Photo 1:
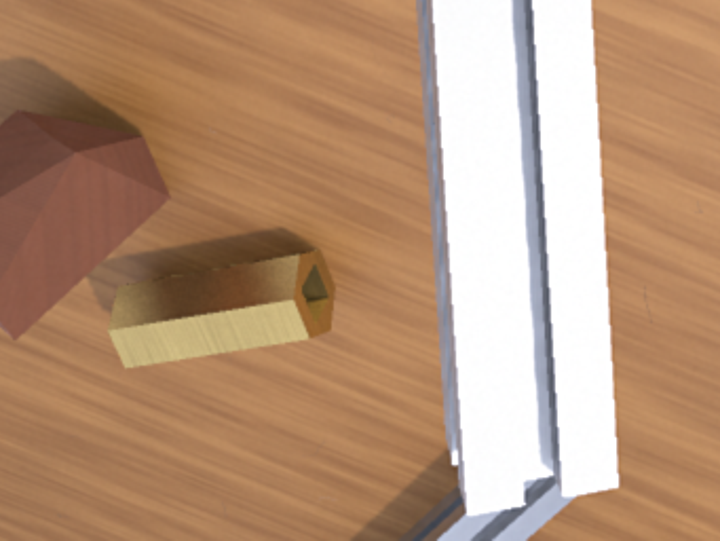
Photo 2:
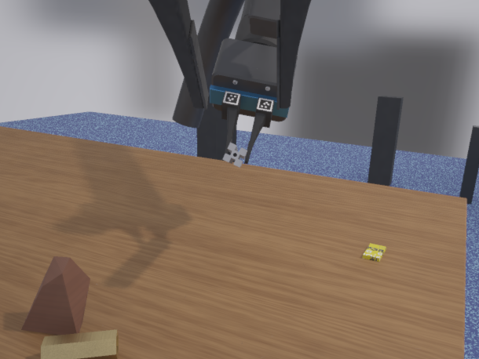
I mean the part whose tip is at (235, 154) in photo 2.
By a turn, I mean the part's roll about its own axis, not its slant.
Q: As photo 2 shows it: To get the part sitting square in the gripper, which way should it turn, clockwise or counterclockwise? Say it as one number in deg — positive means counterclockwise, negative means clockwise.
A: 14
